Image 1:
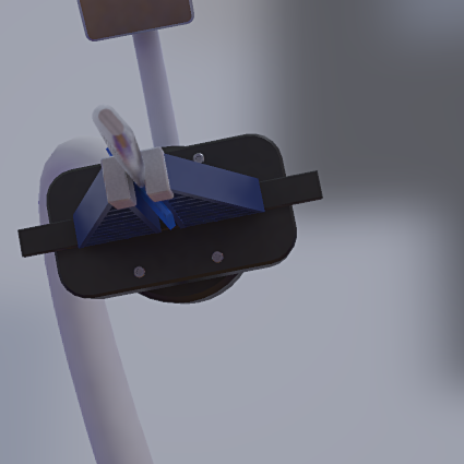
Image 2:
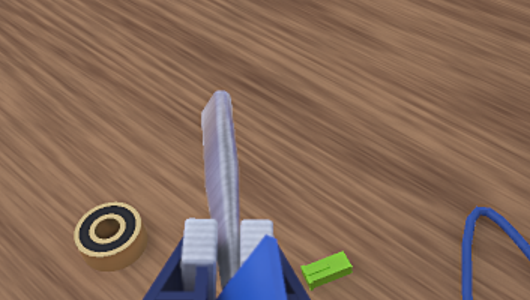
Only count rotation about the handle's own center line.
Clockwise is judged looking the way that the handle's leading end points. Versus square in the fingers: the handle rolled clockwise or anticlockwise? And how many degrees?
Clockwise, 30°
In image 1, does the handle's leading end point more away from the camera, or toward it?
Toward
